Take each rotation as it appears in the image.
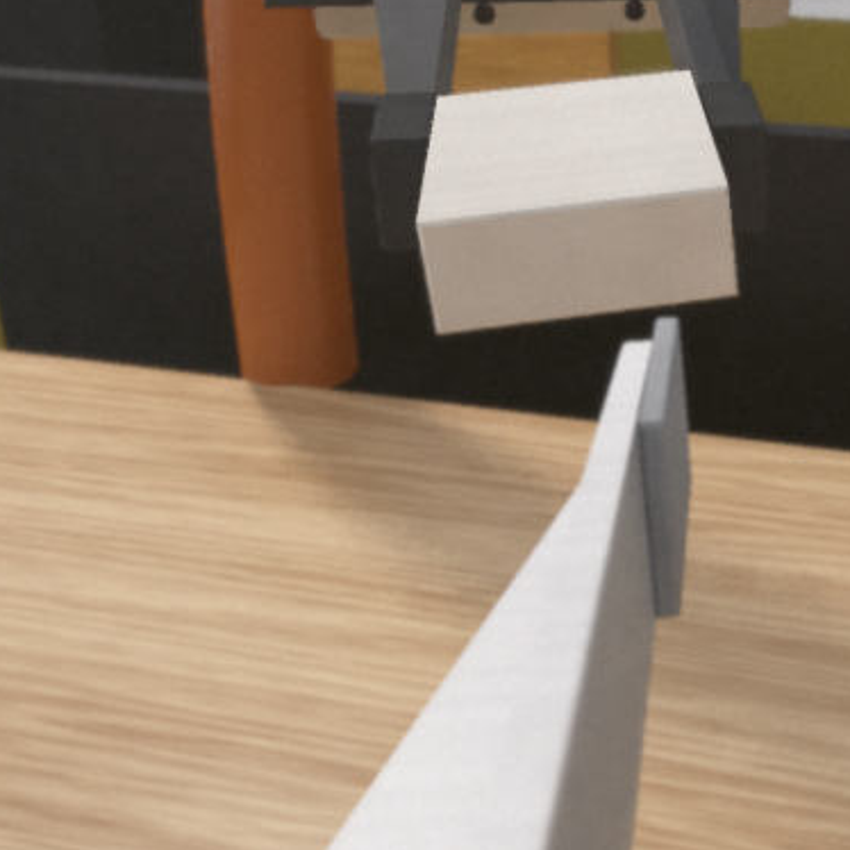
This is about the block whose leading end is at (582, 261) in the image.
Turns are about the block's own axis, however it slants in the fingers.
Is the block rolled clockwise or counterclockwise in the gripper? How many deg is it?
counterclockwise, 4°
